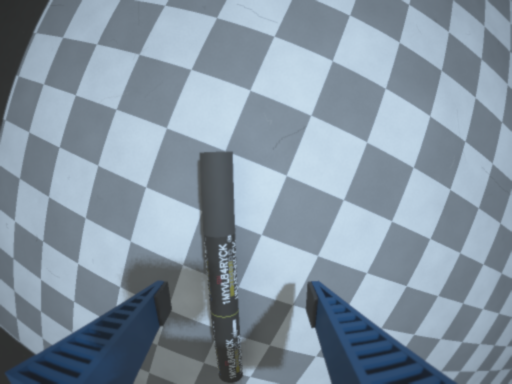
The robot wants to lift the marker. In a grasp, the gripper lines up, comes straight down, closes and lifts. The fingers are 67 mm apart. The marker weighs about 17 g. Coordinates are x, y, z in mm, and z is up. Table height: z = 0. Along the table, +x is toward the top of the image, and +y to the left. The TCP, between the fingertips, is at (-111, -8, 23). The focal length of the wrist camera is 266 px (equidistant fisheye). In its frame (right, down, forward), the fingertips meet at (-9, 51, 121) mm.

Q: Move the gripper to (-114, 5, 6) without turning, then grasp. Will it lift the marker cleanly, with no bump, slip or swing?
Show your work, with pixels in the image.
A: Open fingertips: (159, 283) and (278, 285)
Their height above the table: 6 mm
Way in: clear.
The fingers overlap it by 11 mm from their tips.
Width at the pads: 15 mm
Once gripped, the pads press on it head-on.
Weight: about 17 g
Center of mass: (222, 284), 2 mm horizontally from the middle of where it's gripped
The pads can hold that.
Answer: Yes
